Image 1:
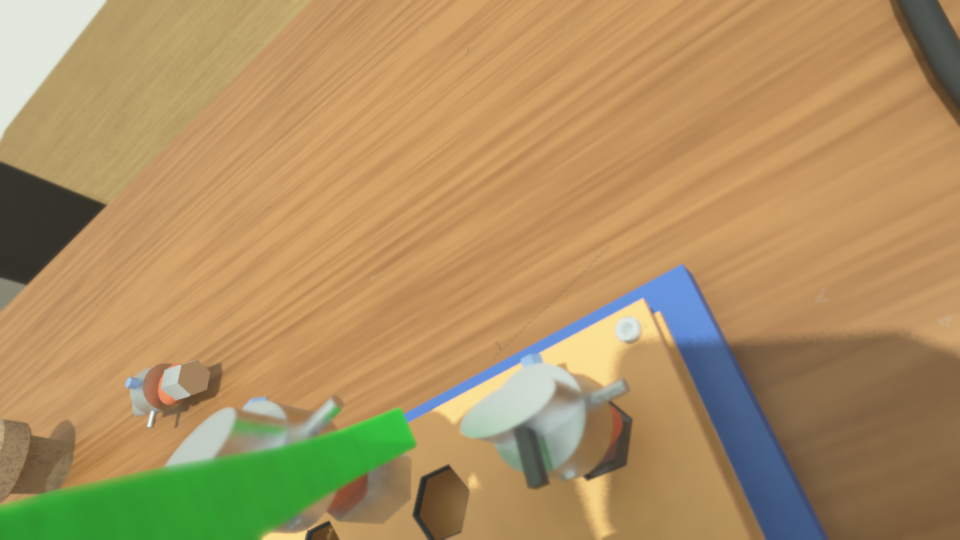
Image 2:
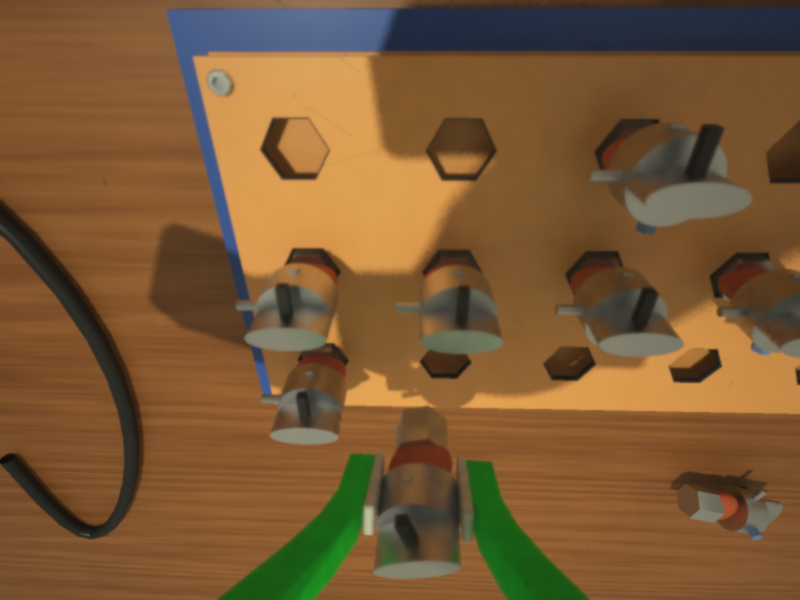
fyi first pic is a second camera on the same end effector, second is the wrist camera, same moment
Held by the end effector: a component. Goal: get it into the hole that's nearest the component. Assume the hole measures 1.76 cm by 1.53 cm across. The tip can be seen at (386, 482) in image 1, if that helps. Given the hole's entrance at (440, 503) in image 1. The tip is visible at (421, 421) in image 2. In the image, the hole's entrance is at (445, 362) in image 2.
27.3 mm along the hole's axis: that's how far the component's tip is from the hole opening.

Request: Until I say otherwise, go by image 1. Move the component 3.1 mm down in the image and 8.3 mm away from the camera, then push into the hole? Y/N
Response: No. Tilt the component's rear end 3 degrees away from the camera, pivoting on its tip. Twist it 17 degrees clockwise, as seen from its rear end. Then make that move, and guide it straight in.
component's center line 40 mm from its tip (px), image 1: (209, 458)
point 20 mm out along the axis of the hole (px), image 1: (381, 497)
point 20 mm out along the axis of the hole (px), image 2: (449, 404)
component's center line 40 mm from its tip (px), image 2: (416, 557)
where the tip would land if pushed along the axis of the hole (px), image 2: (420, 361)
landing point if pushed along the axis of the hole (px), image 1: (468, 492)

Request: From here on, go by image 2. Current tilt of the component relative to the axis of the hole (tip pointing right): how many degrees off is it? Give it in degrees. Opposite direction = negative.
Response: 2

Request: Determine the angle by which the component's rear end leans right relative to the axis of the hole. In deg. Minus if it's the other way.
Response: -2
